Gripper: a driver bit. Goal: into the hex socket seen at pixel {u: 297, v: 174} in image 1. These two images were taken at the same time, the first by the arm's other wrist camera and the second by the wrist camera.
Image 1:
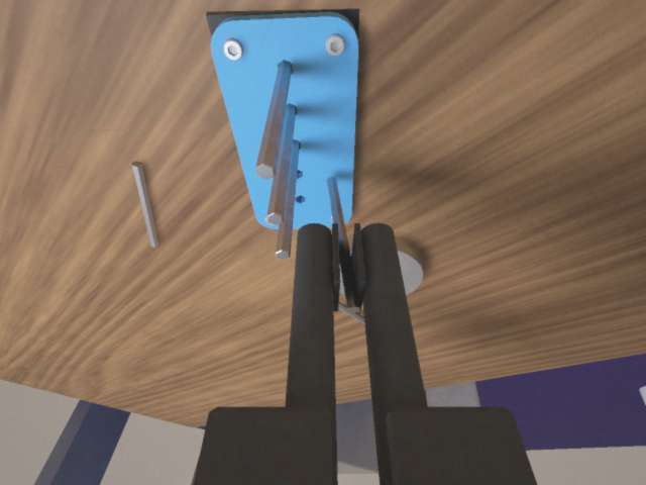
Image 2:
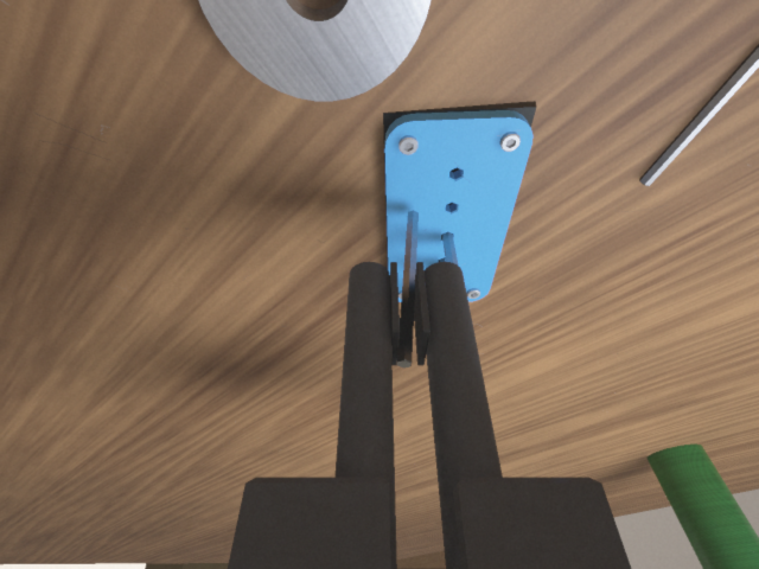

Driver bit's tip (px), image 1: (331, 180)
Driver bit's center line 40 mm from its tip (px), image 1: (350, 289)
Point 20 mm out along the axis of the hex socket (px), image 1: (294, 219)
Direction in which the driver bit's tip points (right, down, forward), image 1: [-0.10, -0.76, 0.64]
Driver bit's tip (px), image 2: (413, 214)
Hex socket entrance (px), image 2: (451, 208)
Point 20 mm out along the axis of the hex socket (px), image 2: (461, 260)
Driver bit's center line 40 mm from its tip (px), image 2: (405, 340)
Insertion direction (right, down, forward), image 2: [0.00, -0.76, 0.65]
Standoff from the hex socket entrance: 2.7 mm
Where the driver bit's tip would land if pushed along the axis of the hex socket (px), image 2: (412, 208)
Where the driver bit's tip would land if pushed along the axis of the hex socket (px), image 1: (331, 174)

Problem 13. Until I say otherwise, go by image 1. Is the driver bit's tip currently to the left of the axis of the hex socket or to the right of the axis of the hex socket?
Right

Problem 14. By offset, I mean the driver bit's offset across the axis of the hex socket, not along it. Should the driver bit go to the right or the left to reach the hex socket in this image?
The left

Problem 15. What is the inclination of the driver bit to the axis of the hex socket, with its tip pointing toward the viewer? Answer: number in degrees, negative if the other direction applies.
0.4

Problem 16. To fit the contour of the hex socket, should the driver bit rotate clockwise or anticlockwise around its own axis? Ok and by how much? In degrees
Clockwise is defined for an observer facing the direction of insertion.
Unclear from this view: probably between 13.0° clockwise and 15.0° anticlockwise. A closer look or another angle would help.

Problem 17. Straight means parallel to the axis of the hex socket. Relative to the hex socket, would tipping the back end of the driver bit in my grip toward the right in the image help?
No

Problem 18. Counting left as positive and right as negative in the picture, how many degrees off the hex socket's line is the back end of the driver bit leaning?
-5.6°

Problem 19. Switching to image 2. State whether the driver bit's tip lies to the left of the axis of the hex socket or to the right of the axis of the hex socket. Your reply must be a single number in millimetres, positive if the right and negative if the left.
-10.4

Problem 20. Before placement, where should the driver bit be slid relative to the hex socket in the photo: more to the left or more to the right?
It should be slid more to the right.
